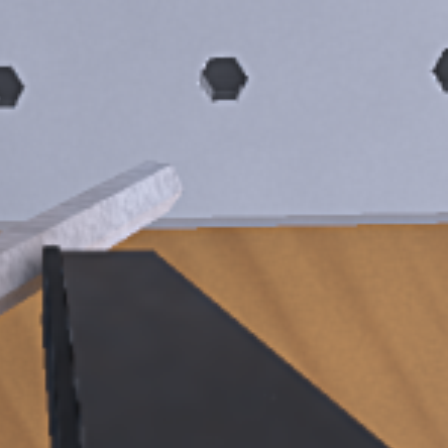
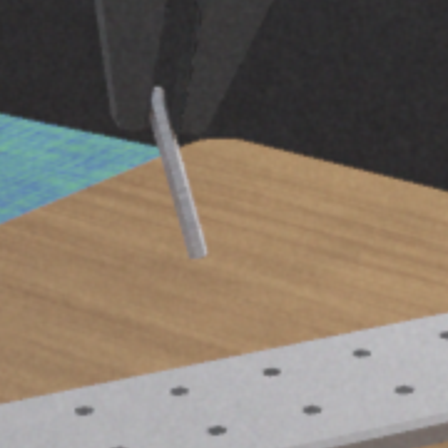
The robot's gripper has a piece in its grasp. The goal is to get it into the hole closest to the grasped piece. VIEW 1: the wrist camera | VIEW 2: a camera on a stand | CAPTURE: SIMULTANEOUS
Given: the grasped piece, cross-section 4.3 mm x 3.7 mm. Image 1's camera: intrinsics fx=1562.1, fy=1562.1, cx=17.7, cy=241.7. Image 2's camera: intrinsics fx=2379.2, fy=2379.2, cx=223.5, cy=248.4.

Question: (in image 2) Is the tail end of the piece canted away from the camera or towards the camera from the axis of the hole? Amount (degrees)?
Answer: Away, 1 degree
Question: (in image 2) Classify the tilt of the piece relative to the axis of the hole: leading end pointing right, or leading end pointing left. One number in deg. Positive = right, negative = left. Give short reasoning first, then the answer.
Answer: Leading end at [198, 256]
30 mm back along its center line: [163, 129]
If it were straight, that would be at [193, 125]
The difference has a component of 30.7 px left
At about 4.7 px/mm, that's 30.7 / 4.7 = 6.5 mm
Its tail end leans asin(6.5 / 30) = 13° that way, so its leading end points right
Answer: 13
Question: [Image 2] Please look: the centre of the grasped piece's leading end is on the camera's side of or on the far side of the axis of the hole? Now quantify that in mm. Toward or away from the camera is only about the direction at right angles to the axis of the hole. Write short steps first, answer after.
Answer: Leading end at [198, 256], hole at [216, 430]
Gap along the axis ≈ 42.9 mm
Pushed straight in, it lands at [205, 432]
Its miss has a component of 2.2 px towards the camera
Scale that way ≈ 2.0 px/mm
Offset = 2.2 / 2.0 = 1.1 mm
Answer: Camera's side, 1.1 mm
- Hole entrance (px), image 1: [222, 79]
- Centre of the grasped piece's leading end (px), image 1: [158, 185]
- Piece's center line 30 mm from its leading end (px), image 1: [14, 265]
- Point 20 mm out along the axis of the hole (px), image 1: [210, 120]
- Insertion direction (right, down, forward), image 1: [0.18, -0.29, 0.94]
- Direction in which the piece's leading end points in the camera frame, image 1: [0.37, -0.19, 0.91]
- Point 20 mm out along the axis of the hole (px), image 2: [213, 349]
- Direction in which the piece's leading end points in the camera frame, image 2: [0.25, 0.90, 0.36]
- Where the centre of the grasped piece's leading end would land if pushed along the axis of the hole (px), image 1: [196, 81]
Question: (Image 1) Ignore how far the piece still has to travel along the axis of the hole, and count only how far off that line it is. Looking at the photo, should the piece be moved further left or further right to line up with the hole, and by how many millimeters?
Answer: Further right, 2.7 mm
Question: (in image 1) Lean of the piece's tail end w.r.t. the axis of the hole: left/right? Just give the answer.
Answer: Left
